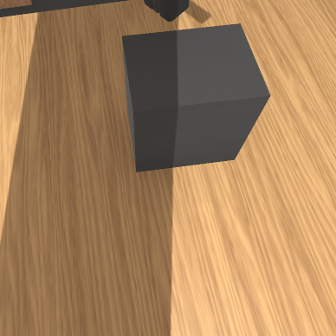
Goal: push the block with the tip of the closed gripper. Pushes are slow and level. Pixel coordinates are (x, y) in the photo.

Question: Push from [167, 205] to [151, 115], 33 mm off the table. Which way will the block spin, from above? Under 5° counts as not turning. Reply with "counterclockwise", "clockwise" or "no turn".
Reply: clockwise

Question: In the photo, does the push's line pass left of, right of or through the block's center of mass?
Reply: Left of it

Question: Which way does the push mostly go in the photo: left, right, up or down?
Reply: up
